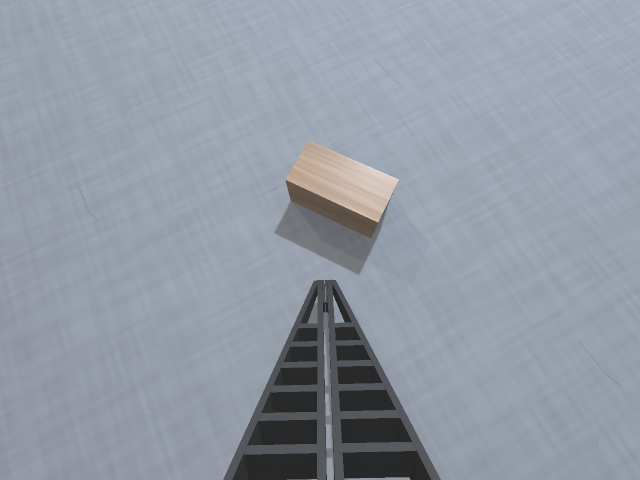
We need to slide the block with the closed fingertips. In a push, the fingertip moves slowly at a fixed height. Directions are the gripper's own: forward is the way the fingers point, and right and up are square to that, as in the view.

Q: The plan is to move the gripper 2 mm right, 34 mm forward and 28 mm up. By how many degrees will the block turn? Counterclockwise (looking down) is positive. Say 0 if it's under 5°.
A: -13
